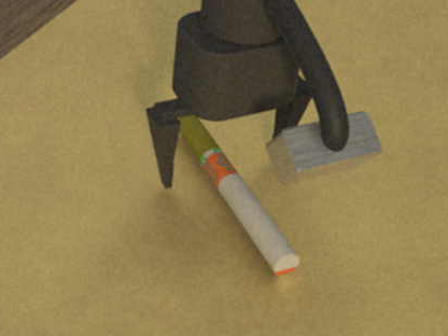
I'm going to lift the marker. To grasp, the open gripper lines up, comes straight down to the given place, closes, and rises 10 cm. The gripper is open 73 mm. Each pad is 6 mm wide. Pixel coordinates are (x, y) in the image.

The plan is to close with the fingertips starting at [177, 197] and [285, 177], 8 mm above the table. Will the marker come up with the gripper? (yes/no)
yes
